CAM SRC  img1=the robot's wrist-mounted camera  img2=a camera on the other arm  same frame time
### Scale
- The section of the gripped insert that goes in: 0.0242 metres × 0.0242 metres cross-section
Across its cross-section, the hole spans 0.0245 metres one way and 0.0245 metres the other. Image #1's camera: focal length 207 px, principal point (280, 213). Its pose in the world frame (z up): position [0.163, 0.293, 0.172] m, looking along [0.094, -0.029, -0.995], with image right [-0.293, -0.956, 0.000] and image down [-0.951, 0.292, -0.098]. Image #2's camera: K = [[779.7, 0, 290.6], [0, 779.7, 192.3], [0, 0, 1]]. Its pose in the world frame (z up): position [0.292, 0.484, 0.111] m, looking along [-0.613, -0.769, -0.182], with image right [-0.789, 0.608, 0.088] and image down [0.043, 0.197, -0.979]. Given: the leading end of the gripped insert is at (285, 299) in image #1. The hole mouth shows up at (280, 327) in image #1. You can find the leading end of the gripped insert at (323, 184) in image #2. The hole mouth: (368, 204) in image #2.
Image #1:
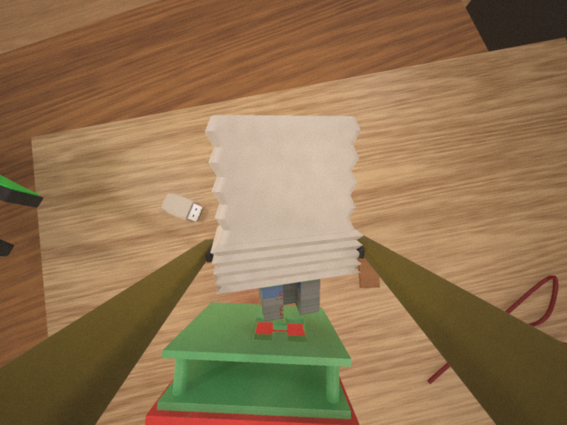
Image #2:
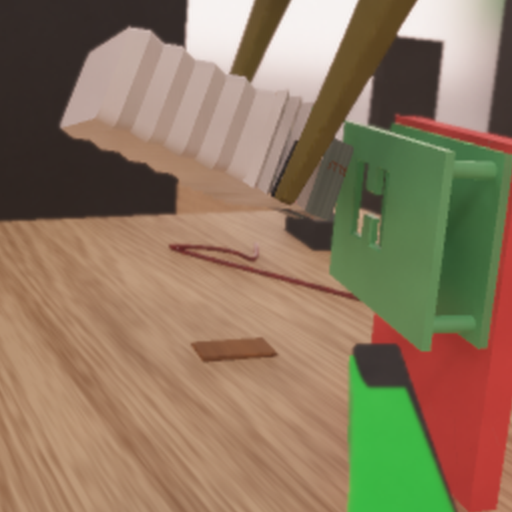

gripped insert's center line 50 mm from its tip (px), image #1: (283, 195)
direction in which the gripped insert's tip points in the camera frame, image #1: [0.03, 0.97, 0.26]
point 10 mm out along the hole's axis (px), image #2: (339, 203)
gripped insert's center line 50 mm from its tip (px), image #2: (183, 122)
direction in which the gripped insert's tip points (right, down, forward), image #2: [0.83, 0.36, 0.43]
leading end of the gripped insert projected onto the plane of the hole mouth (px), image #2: (367, 185)
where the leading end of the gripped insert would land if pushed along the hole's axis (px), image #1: (284, 332)

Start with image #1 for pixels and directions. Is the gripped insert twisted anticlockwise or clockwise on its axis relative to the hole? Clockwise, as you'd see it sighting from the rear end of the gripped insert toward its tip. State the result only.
anticlockwise

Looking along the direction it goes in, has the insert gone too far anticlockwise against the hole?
Yes

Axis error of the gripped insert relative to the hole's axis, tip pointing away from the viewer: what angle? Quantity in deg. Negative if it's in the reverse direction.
21

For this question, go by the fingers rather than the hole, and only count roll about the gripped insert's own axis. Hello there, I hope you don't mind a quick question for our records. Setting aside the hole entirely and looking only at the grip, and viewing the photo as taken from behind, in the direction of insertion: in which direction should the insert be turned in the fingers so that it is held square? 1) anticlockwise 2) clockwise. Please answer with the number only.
2

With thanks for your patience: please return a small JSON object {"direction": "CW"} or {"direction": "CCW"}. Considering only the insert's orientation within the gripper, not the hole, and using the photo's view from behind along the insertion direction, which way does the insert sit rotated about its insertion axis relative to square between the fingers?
{"direction": "CCW"}

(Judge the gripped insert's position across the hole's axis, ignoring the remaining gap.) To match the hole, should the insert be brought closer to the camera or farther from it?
Farther

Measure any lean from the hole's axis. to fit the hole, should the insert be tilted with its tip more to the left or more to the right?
left

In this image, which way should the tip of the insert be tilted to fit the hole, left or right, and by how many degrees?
Left, 3 degrees
